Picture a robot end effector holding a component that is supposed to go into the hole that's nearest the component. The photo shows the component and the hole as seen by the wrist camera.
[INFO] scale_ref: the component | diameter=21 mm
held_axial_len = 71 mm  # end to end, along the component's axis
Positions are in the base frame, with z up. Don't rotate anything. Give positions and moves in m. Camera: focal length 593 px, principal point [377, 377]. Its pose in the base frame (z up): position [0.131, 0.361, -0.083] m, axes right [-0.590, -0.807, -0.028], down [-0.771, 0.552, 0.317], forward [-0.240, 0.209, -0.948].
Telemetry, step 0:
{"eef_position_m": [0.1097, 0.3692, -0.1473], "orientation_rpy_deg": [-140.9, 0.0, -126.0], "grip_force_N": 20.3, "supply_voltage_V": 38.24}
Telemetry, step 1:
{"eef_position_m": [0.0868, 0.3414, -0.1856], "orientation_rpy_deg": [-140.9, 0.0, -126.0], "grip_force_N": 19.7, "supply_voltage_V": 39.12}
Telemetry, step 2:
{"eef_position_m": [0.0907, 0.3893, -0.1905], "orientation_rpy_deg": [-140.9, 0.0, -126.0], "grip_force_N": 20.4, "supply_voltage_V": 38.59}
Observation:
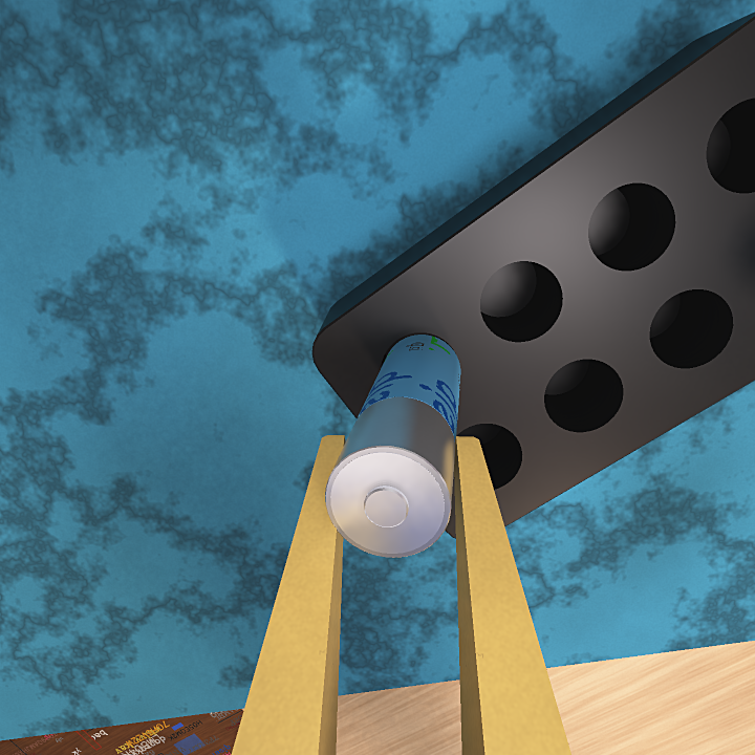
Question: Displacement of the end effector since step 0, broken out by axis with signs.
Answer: [-0.0190, 0.0201, -0.0432]

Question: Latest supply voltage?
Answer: 38.59 V

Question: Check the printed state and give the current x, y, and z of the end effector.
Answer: [0.0907, 0.3893, -0.1905]

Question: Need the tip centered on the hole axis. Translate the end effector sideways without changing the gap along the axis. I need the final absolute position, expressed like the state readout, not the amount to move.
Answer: [0.0903, 0.3901, -0.1905]
